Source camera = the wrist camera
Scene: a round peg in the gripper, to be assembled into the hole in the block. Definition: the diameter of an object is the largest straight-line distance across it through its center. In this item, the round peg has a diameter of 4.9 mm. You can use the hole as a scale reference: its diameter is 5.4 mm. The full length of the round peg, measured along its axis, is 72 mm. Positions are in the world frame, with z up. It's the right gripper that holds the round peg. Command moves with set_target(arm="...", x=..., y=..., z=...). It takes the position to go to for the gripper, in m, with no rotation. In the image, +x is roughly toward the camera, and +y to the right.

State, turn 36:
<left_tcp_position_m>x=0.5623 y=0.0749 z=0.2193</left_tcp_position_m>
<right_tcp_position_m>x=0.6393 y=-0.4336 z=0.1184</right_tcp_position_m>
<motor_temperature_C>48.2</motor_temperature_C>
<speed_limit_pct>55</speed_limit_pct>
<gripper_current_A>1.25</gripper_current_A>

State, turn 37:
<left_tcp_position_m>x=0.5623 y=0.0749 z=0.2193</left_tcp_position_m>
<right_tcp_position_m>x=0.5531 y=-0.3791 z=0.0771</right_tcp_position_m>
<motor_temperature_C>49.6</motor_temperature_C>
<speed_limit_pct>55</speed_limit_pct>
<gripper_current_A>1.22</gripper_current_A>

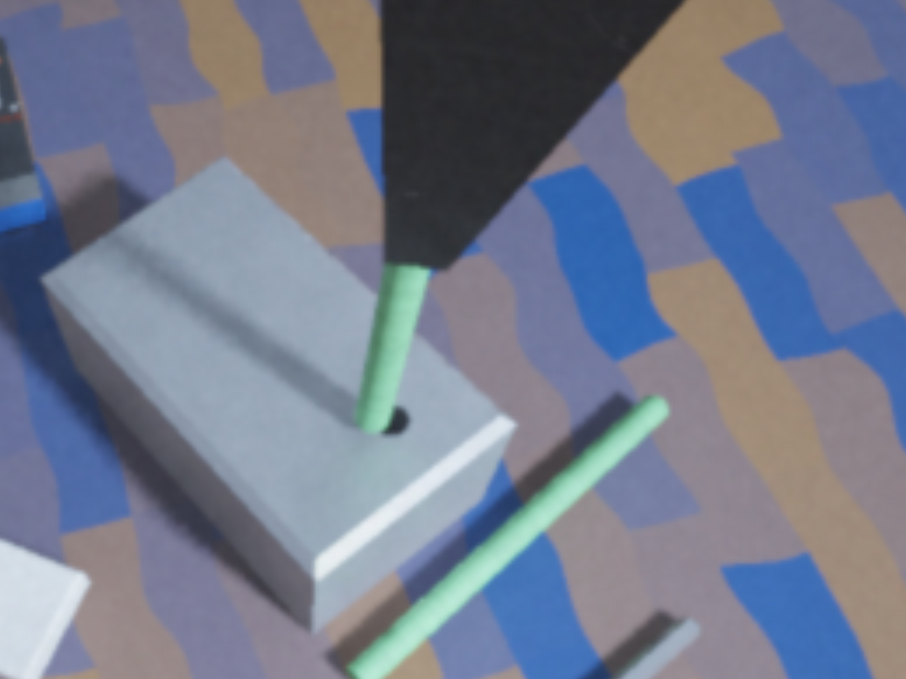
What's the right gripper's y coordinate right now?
-0.3791 m
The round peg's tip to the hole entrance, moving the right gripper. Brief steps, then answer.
Now at x=0.5531 y=-0.3791 z=0.0771
Move by x=-0.0012 y=0.0028 z=-0.0024
x: 0.5531 - 0.0012 = 0.5519
y: -0.3791 + 0.0028 = -0.3763
z: 0.0771 - 0.0024 = 0.0747
Answer: set_target(arm="right", x=0.5519, y=-0.3763, z=0.0747)
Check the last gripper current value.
1.22 A
